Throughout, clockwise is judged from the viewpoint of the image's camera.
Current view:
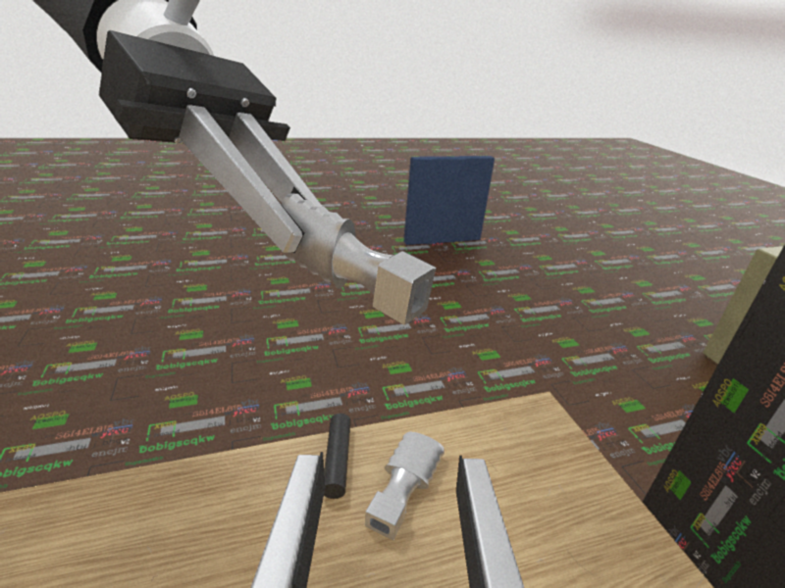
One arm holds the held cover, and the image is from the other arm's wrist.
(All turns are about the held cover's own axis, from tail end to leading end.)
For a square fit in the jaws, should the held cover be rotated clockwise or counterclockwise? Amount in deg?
12° clockwise
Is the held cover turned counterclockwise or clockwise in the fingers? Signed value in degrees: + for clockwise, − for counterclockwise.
-12
